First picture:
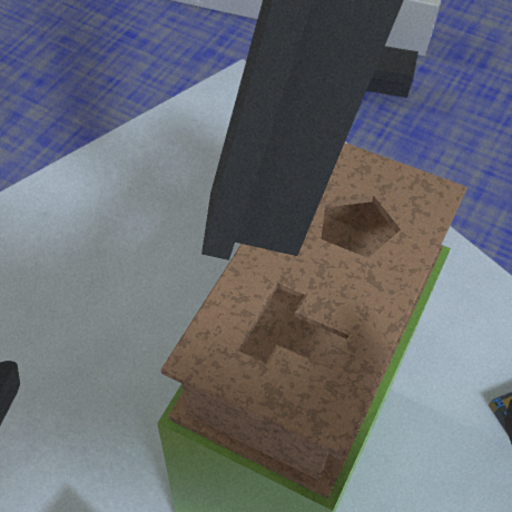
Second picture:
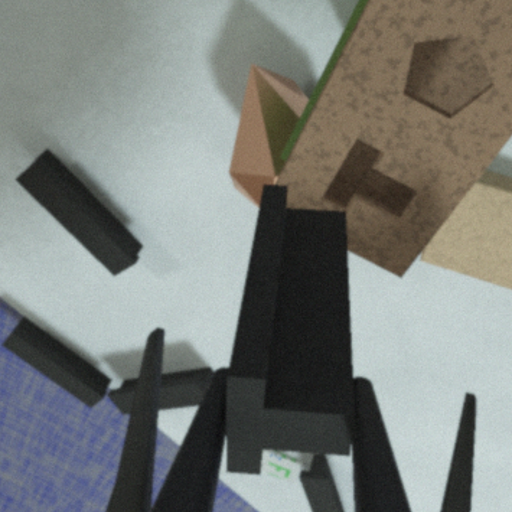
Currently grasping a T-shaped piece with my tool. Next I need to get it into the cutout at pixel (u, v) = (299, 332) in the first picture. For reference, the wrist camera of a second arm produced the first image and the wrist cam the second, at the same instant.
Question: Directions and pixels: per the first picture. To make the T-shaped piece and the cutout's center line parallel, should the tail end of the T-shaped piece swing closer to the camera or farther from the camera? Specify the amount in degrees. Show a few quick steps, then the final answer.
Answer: Leading end at x=252, y=232
30 mm back along its center line: x=300, y=91
If it were straight, that would be at x=257, y=109
The difference has a component of 27.1 px farther from the camera
At about 4.55 px/mm, that's 27.1 / 4.55 = 6.0 mm
Its tail end leans asin(6.0 / 30) = 12° that way, so its leading end points closer to the camera
Final answer: closer, 12 degrees
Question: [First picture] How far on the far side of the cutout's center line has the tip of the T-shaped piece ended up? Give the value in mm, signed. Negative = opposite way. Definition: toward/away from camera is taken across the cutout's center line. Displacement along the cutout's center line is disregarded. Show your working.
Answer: The first picture: leading end at x=252, y=232, cutout at x=299, y=332
The second picture: leading end at x=303, y=224, cutout at x=373, y=188
Let g be the gap along the axis, d the offset away from the first picture's camera, and s the offset to the right in the first picture
s ≈ -11.2 mm
In the first picture it looks 16.7 mm out along the axis: 0.51 g + 0.86 d + 0.06 s = 16.7
In the second picture it looks 11.6 mm out along the axis: 0.57 g - 0.81 d - 0.12 s = 11.6
Solving: g = 25.3 mm, d = 5.2 mm
Final answer: 5.2
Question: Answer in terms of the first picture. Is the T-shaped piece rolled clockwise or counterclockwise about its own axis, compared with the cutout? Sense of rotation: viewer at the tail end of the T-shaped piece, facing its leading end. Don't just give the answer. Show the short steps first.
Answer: Across its leading end, its midline runs from x=206, y=222 to x=297, y=242
Matched to the cutout, that would run from x=211, y=211 to x=294, y=253
So it's rolled about 22° counterclockwise
Final answer: counterclockwise
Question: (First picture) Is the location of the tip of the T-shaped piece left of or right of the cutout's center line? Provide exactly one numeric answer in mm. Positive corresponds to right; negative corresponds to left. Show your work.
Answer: Leading end at x=252, y=232, cutout at x=299, y=332
Gap along the axis ≈ 25.5 mm
Pushed straight in, it lands at x=248, y=306
Its miss has a component of 52.8 px left
Scale that way ≈ 4.73 px/mm
Offset = 52.8 / 4.73 = 11.2 mm
Final answer: -11.2
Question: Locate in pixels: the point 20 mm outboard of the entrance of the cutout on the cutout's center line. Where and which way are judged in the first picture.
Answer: x=308, y=278
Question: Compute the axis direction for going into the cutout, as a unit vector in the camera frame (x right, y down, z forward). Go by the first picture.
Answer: [0.01, 0.53, 0.85]
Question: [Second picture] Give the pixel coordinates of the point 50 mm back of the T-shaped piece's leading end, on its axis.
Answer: x=293, y=365
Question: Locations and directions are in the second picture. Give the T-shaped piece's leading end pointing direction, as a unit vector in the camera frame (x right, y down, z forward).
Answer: [0.09, -0.52, 0.85]
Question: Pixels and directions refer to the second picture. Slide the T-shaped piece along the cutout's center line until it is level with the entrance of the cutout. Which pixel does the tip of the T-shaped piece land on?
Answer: x=329, y=161
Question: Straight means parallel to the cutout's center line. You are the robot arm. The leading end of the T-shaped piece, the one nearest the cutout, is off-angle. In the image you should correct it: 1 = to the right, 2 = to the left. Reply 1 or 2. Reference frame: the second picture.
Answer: 1
